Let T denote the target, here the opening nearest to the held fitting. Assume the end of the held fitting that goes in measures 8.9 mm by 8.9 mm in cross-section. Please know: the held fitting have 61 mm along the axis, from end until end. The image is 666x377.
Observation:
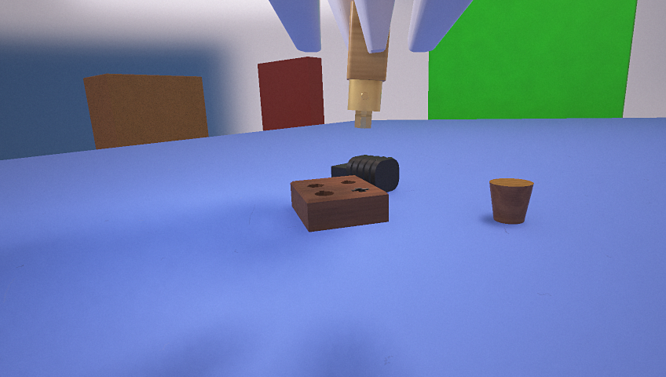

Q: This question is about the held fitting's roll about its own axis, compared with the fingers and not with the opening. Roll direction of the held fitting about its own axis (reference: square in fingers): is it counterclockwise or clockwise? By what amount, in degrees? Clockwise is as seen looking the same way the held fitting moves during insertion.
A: Hard to tell from this view: probably between 34.0° clockwise and 5.0° clockwise. I'd look again from closer, or from another side.
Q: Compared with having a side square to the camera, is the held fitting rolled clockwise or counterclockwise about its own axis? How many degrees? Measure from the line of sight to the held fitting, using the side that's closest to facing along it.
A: Unclear from this view: probably between 3.0° clockwise and 26.0° counterclockwise. A closer look or another angle would help.
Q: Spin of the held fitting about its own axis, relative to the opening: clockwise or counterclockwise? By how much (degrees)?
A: Unclear from this view: probably between 29.0° clockwise and 0.0°. I'd look again from closer, or from another side.
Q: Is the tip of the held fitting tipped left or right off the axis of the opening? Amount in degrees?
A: Left, 5.3°
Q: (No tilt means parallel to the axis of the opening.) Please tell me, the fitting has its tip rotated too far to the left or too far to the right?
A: Too far to the left.
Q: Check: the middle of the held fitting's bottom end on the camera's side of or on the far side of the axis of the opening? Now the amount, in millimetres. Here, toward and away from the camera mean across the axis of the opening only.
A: Hard to tell from this view: probably between 6.0 mm to the camera's side and 5.0 mm to the far side. I'd look again from closer, or from another side.
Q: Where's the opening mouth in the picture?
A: [360, 189]
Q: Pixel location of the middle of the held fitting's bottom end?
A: [362, 127]
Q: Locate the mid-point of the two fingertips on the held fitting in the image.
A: [366, 54]
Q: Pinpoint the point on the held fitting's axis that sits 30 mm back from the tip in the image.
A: [366, 70]
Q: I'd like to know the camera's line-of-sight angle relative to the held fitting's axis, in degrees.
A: 86.0°
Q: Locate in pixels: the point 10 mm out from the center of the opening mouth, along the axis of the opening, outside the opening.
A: [359, 172]
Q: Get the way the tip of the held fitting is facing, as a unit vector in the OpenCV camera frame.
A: [-0.05, 0.97, 0.23]
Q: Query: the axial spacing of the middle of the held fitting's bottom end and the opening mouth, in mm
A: 34.1 mm
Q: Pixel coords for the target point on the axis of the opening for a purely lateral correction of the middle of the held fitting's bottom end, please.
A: [358, 128]
